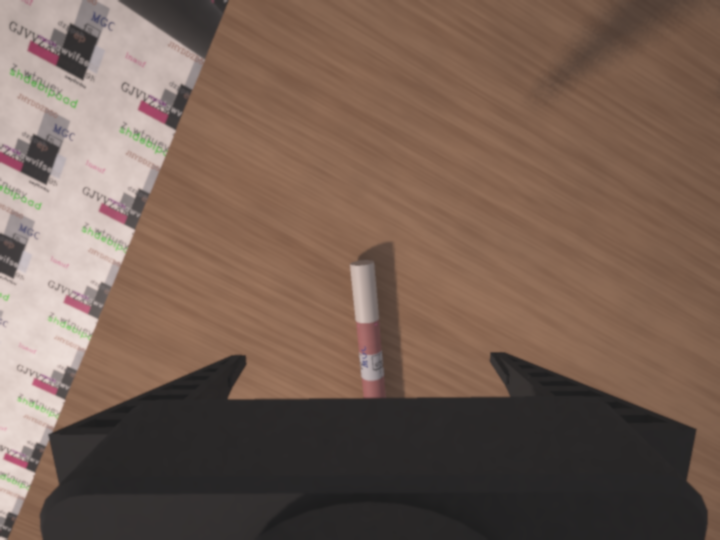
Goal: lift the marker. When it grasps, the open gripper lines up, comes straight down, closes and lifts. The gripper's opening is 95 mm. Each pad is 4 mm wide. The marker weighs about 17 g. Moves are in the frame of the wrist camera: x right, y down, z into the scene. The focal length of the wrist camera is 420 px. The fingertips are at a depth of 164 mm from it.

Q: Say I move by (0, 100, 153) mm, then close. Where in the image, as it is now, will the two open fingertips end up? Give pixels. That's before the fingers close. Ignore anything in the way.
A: (300, 448) and (426, 447)

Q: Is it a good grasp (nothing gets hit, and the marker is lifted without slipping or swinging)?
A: No.
